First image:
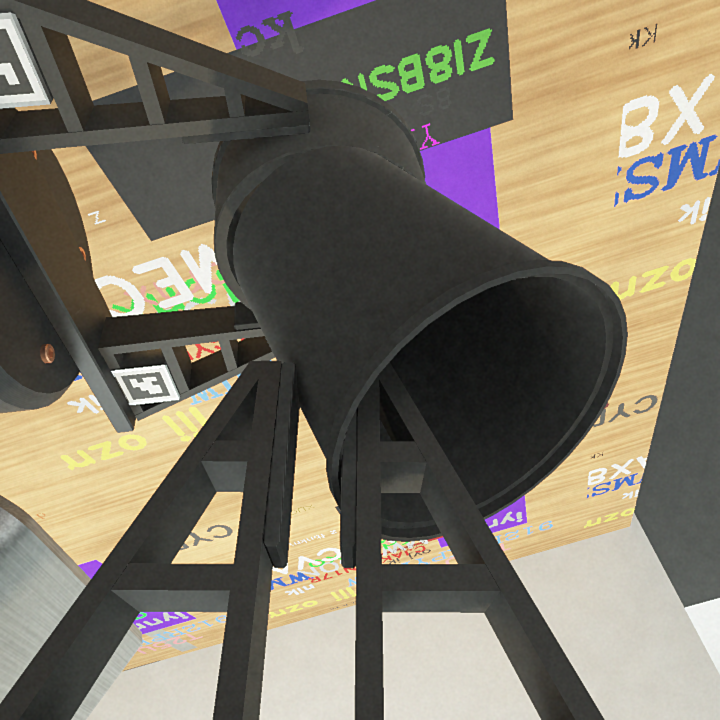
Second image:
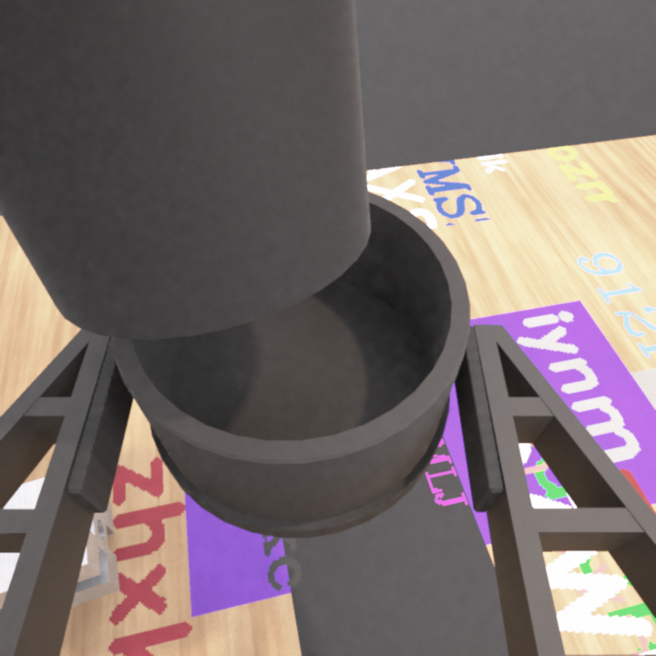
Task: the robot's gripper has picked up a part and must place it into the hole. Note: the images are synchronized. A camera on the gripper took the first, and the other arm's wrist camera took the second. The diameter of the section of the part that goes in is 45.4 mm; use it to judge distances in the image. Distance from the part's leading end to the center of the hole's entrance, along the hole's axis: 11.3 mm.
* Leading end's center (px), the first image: [330, 245]
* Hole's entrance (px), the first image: [329, 251]
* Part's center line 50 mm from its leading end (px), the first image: [443, 370]
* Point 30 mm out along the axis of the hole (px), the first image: [342, 335]
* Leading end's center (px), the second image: [215, 243]
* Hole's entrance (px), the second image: [292, 292]
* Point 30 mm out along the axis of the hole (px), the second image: [277, 130]
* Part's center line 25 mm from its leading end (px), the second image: [159, 55]
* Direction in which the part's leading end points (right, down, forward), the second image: [0.14, 0.80, 0.58]
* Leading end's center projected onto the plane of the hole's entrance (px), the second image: [227, 293]
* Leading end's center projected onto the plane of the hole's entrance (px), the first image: [326, 217]

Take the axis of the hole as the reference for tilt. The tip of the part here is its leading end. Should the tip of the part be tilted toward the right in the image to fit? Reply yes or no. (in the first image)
yes

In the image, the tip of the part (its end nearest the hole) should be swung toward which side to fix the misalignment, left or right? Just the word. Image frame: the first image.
right

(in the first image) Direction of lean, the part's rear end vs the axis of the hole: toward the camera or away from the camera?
Toward

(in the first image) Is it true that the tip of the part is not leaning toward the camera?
Yes

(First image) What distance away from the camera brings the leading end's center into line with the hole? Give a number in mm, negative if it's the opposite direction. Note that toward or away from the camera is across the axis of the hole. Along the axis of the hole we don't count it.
10

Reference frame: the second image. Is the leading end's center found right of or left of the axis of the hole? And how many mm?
Left, 10 mm

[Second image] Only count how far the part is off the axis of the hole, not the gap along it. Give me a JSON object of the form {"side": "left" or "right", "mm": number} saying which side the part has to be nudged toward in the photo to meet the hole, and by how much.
{"side": "right", "mm": 10}
